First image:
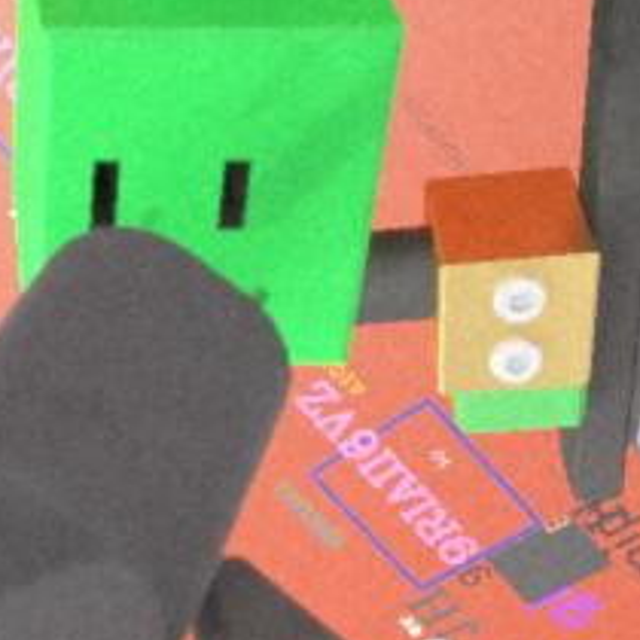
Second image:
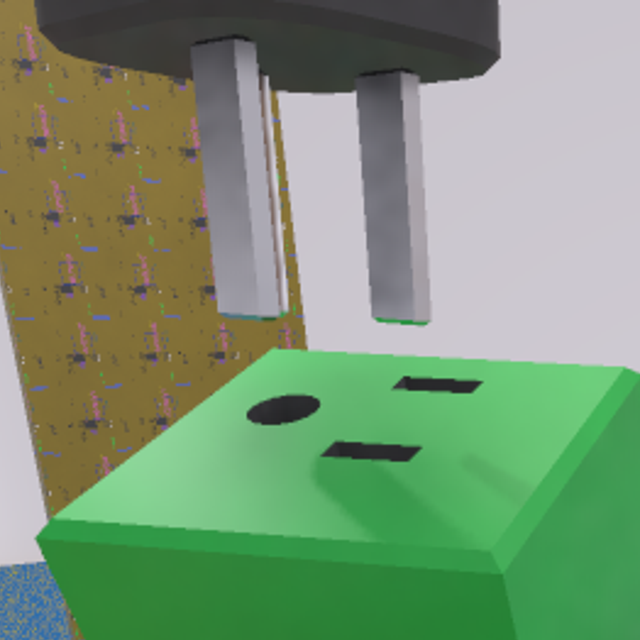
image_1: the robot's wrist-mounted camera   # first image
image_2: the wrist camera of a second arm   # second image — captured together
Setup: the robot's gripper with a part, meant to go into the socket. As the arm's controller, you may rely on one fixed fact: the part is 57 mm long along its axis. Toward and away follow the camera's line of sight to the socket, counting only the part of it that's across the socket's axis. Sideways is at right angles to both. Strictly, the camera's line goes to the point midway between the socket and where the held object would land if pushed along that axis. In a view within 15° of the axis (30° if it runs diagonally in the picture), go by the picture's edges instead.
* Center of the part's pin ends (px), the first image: (163, 305)
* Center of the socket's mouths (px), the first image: (165, 242)
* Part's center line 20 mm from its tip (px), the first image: (104, 410)
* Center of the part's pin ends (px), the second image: (295, 319)
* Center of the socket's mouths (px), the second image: (348, 413)
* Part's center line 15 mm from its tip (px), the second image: (277, 113)
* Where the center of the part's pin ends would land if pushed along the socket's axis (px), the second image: (322, 408)
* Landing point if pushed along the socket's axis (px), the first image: (156, 267)
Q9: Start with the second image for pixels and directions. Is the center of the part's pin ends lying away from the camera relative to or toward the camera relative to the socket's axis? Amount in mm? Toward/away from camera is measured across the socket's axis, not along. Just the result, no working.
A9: 2 mm away
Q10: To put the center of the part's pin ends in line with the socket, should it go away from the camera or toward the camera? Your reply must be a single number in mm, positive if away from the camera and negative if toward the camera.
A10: -2
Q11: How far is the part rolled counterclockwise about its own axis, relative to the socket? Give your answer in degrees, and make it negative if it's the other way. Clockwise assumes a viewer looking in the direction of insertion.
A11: -30
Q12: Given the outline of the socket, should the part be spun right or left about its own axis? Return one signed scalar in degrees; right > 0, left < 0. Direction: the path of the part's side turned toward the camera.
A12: 30
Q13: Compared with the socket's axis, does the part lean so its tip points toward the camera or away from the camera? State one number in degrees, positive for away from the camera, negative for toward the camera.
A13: -18
